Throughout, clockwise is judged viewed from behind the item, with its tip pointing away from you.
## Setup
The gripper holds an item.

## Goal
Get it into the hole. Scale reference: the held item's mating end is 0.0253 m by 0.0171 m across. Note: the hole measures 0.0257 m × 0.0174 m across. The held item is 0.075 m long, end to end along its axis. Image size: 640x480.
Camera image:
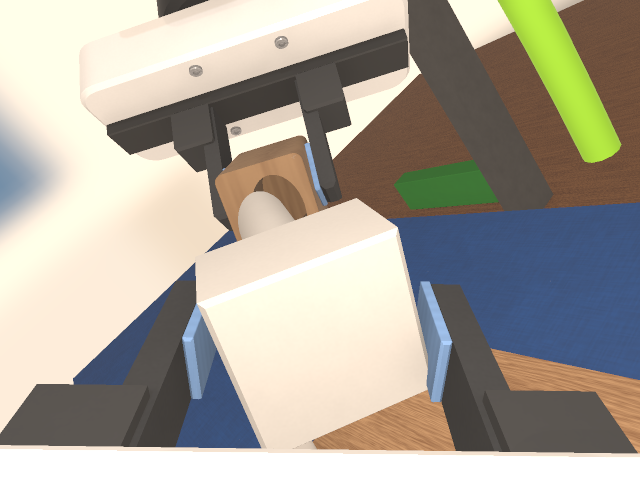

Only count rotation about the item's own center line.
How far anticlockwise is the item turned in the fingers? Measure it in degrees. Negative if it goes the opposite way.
17
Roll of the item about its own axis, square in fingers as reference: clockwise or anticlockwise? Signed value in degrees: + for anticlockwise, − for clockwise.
17
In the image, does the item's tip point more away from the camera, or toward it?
Away
